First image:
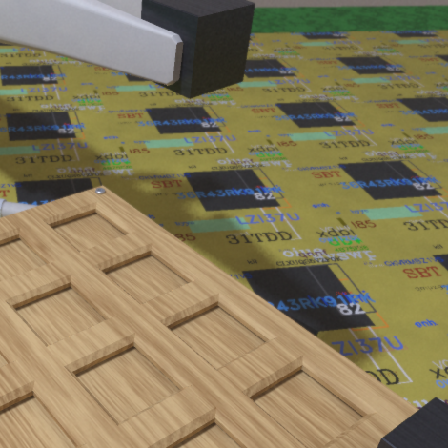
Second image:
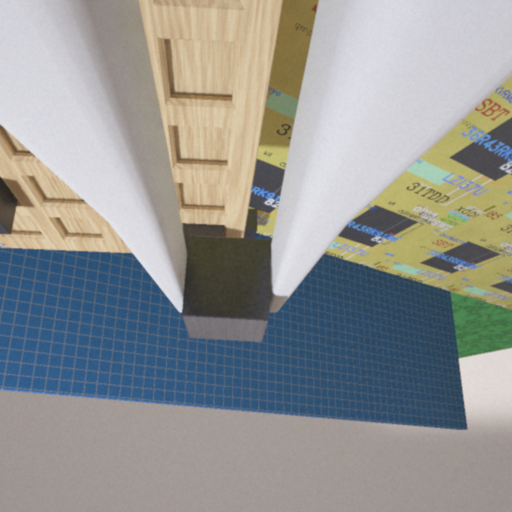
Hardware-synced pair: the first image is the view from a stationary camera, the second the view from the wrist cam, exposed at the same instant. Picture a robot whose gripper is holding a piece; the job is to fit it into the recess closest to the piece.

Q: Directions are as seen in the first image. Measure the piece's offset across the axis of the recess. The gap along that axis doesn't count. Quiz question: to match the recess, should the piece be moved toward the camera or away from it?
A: Toward it
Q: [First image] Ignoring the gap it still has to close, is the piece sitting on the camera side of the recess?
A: No
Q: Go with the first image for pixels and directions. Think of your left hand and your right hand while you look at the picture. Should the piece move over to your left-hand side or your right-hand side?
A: It should move over to the left-hand side.
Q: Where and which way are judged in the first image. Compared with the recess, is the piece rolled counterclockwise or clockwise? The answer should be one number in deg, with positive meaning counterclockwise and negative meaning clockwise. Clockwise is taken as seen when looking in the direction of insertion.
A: 2.7
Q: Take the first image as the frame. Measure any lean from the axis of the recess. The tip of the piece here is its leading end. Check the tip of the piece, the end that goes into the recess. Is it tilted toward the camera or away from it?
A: Away from it
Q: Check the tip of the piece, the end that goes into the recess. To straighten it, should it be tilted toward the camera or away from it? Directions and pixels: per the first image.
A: Toward the camera
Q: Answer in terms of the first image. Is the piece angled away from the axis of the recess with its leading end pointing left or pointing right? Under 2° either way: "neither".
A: neither
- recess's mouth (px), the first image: (146, 271)
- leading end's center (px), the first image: (190, 78)
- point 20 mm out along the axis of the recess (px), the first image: (150, 230)
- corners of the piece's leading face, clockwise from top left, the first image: (137, 75), (190, 60), (243, 82), (189, 99)
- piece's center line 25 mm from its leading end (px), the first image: (197, 4)
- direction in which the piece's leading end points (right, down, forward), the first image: [-0.02, 0.80, 0.60]
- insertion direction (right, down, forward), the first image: [-0.03, 0.82, 0.58]
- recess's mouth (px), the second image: (200, 76)
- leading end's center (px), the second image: (230, 255)
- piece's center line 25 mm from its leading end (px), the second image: (225, 325)
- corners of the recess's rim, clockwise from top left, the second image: (163, 42), (236, 46), (232, 104), (169, 101)
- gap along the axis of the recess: 77.4 mm
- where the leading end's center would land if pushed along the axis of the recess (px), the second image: (235, 74)
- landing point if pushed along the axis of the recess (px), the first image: (169, 259)
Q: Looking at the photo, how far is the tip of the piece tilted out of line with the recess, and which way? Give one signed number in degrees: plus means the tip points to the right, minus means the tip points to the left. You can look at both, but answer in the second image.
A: 1.8°
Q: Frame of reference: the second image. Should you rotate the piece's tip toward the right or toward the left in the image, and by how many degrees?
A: Toward the left, 1.8°
